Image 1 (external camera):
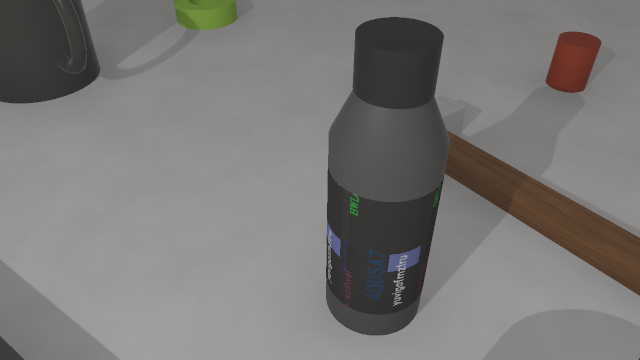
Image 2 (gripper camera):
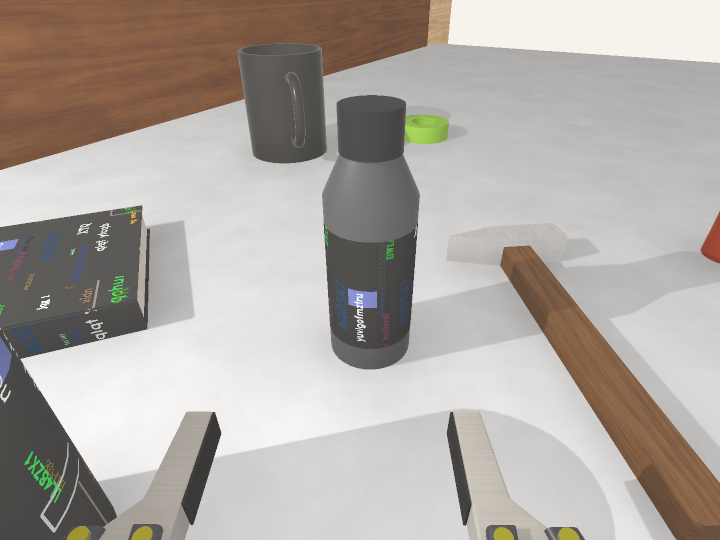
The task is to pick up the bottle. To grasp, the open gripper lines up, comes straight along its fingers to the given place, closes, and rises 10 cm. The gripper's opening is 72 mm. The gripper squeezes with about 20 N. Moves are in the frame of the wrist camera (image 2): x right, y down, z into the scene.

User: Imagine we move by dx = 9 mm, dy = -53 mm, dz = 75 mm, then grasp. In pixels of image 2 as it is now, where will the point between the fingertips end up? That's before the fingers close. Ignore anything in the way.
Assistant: (361, 259)

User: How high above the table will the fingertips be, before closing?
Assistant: 58 mm

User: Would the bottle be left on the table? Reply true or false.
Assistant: false

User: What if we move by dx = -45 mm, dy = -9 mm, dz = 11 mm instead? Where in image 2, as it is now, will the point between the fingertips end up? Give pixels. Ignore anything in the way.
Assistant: (201, 384)

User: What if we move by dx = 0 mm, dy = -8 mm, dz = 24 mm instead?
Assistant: (337, 378)
